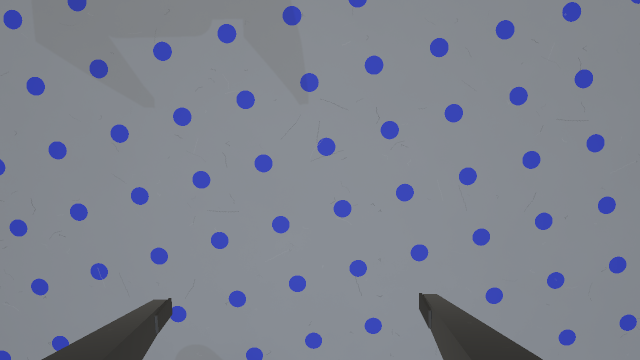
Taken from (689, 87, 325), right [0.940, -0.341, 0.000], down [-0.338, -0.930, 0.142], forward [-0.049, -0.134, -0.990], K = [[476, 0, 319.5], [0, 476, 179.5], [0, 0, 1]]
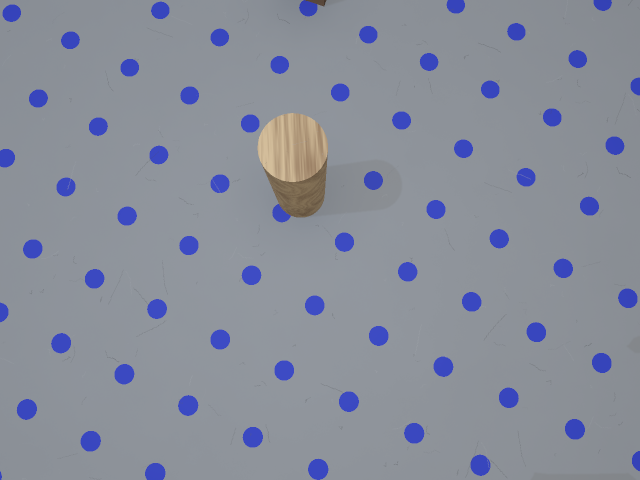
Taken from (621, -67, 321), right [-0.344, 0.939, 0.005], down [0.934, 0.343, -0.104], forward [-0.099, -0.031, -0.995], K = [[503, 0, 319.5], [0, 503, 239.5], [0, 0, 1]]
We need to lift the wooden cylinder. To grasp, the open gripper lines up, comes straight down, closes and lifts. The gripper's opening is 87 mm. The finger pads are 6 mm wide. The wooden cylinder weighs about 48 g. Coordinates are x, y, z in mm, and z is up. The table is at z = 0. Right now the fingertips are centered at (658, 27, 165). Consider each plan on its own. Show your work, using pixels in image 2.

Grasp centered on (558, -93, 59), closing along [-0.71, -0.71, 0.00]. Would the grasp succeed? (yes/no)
Open fingertips: (277, 93) and (345, 238)
Their height above the table: 59 mm
Way in: clear.
The fingers overlap it by 47 mm from their tips.
Width at the pads: 28 mm
Once gripped, the pads press on it about 5° from head-on.
Weight: about 48 g
Center of mass: (297, 175), 9 mm horizontally from the middle of where it's gripped
The pads can hold that.
Answer: yes

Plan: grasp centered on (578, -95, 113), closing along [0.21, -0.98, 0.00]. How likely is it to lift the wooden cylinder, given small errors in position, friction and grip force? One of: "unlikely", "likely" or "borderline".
Open fingertips: (187, 159) and (391, 187)
Their height above the table: 113 mm
Way in: clear.
Between the pads: nothing. They close 8 mm short of it.
Answer: unlikely

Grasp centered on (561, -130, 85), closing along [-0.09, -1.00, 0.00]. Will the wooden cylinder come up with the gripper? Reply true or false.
Open fingertips: (156, 94) and (318, 168)
Their height above the table: 85 mm
Way in: a finger hits the wooden cylinder at (322, 152).
Answer: false

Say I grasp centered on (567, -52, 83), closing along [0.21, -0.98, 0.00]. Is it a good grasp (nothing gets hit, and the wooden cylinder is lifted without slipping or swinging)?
Open fingertips: (296, 185) and (476, 210)
Their height above the table: 83 mm
Way in: a finger hits the wooden cylinder at (291, 181).
Answer: No
